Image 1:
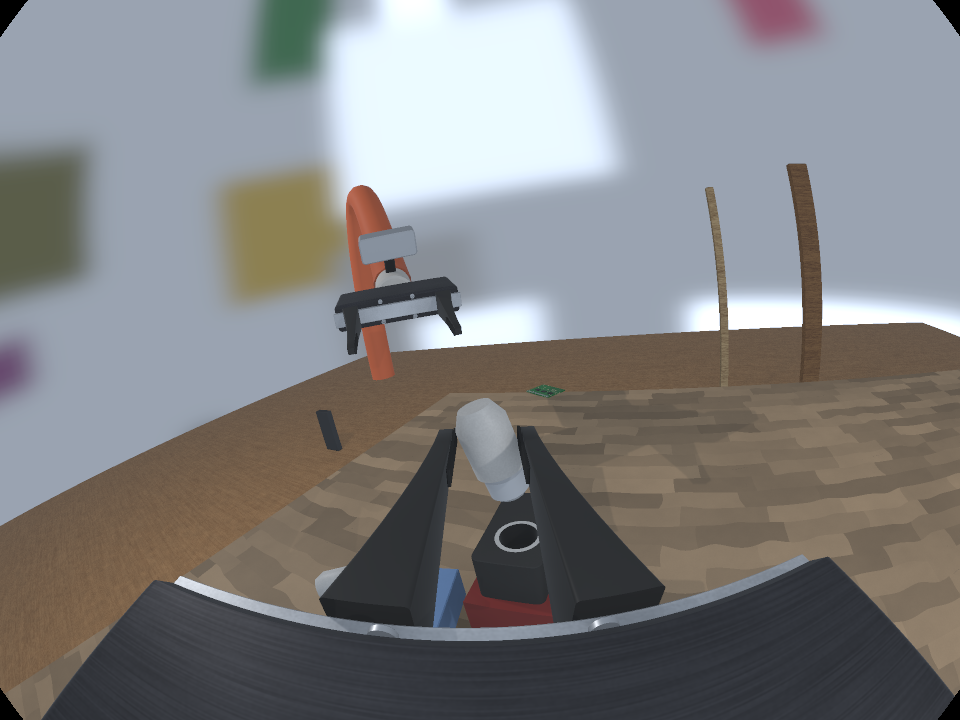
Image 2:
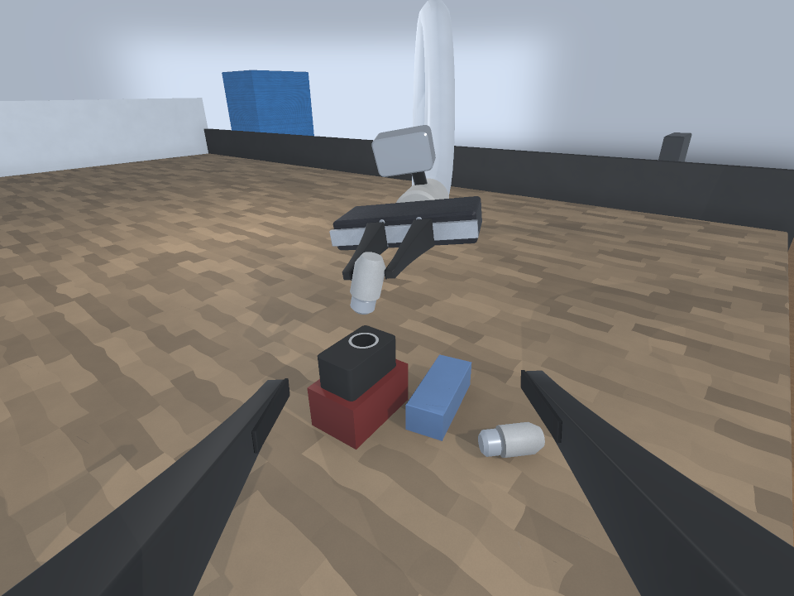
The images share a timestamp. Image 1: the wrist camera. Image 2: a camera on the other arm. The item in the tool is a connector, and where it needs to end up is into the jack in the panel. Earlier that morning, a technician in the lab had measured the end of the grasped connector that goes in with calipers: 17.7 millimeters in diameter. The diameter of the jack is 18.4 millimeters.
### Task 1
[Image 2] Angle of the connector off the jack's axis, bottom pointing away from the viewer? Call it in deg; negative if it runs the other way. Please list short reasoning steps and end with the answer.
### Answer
If it were straight, the connector would be seen about 63° from end-on
It's seen about 59° from end-on
Its top leans 63 - 59 = 4° toward the viewer, so its bottom points away from the viewer
Final answer: 4

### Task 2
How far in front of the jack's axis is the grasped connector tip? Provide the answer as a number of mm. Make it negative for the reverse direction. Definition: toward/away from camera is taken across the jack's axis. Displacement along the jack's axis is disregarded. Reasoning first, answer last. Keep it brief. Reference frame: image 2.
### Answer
Image 2: bottom at (361, 309), jack at (363, 340)
Image 1: bottom at (512, 492), jack at (518, 535)
Let g be the gap along the axis, d the offset away from image 2's camera, and s the offset to the right in image 2
s ≈ -0.1 mm
In image 2 it looks 22.0 mm out along the axis: 0.85 g + 0.52 d = 22.0
In image 1 it looks 19.2 mm out along the axis: 0.75 g - 0.62 d - 0.22 s = 19.2
Solving: g = 25.7 mm, d = 0.2 mm
Final answer: -0.2
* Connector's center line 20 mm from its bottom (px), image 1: (495, 455)
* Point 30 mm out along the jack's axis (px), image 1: (510, 484)
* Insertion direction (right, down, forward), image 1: [0.16, 0.96, 0.23]
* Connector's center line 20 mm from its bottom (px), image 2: (366, 285)
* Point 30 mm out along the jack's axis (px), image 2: (361, 304)
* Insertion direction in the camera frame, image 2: [0.01, 0.90, 0.43]
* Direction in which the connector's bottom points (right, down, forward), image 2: [-0.20, 0.86, 0.47]
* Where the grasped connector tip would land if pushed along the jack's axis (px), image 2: (363, 340)
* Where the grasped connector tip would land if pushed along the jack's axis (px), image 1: (518, 536)
